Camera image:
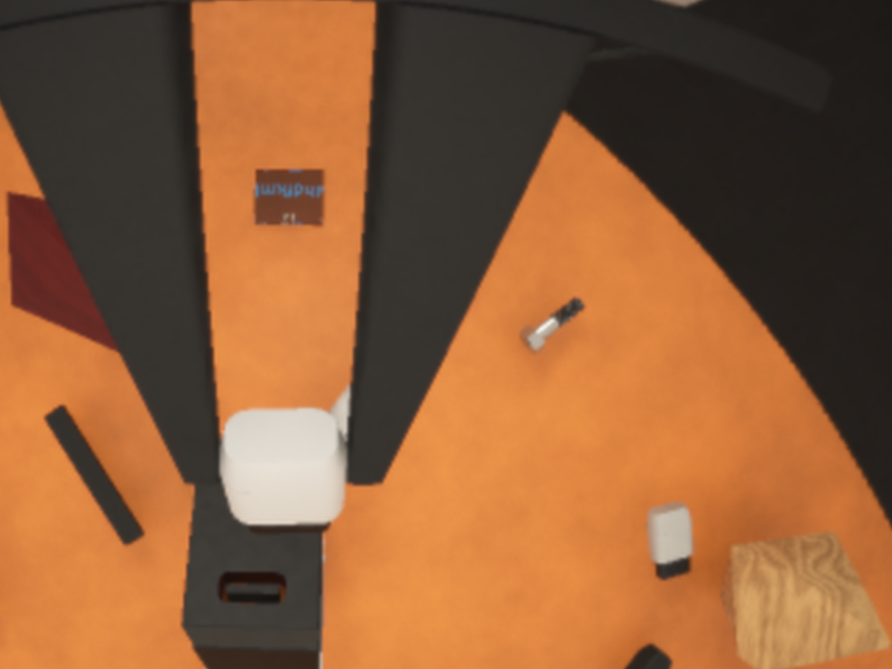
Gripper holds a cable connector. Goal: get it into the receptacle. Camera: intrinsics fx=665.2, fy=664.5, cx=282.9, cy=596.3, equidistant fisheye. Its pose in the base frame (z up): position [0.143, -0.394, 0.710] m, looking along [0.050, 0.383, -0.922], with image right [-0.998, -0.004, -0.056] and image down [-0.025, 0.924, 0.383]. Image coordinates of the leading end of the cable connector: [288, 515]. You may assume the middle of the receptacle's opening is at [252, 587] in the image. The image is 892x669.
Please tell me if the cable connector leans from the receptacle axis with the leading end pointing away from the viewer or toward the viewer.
Away
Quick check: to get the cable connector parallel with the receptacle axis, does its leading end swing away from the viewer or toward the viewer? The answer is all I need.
Toward
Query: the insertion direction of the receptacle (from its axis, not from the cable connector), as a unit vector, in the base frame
[0.00, 0.66, -0.75]
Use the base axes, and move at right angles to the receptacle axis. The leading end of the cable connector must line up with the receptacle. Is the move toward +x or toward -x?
+x
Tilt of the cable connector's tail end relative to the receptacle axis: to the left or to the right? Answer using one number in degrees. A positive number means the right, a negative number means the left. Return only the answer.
-0.8
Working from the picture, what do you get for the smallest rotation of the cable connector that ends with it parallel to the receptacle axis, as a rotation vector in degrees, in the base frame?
[3, 0, 0]
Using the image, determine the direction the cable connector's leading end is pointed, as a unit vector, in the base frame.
[-0.01, 0.63, -0.78]
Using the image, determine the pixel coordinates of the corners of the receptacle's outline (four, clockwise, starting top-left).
[219, 571], [286, 572], [285, 604], [217, 602]
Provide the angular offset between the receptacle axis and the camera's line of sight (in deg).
20.3
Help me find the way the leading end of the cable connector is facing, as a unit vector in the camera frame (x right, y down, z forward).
[0.05, 0.28, 0.96]
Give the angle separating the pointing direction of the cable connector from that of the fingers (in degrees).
18.1
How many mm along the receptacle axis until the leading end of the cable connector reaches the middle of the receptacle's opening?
35.3 mm
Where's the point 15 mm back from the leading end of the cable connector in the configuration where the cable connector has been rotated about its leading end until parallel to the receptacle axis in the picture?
[285, 476]
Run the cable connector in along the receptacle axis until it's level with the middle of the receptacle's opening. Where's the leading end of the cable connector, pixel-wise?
[293, 581]
